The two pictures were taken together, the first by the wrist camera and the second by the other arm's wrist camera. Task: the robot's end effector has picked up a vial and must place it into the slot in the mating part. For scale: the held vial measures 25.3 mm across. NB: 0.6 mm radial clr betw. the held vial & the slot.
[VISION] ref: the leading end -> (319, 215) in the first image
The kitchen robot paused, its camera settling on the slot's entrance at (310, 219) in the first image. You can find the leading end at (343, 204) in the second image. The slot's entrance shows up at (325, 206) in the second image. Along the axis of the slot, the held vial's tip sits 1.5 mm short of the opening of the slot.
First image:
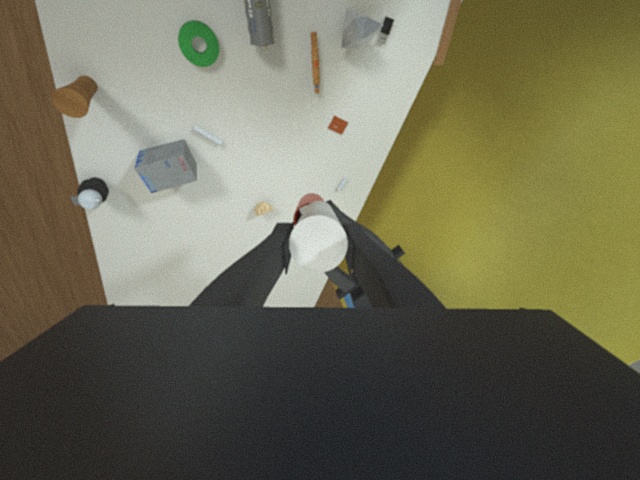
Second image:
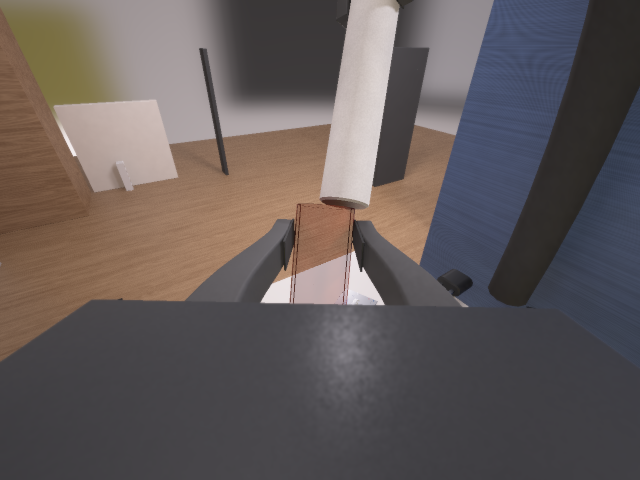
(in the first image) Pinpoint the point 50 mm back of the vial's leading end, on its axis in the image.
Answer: (318, 222)
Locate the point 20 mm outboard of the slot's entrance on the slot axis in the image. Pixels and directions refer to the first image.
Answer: (309, 225)
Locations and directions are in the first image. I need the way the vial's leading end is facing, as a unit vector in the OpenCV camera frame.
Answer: [0.00, -0.19, 0.98]
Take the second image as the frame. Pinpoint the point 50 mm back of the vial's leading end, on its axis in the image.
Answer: (358, 109)
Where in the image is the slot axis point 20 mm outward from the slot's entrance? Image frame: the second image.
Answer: (329, 167)
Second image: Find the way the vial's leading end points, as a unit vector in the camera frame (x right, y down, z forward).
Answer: [-0.16, 0.99, -0.04]
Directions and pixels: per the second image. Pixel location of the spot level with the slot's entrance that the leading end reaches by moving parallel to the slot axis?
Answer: (343, 207)
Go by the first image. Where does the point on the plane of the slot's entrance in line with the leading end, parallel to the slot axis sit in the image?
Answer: (319, 214)
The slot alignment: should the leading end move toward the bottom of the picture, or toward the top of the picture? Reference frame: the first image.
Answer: down
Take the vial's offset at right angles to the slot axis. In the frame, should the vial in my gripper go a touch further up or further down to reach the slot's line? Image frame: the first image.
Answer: down
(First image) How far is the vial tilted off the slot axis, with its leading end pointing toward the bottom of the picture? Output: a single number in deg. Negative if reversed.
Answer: +7
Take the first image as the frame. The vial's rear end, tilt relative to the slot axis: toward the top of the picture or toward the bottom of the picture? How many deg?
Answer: up, 7 deg
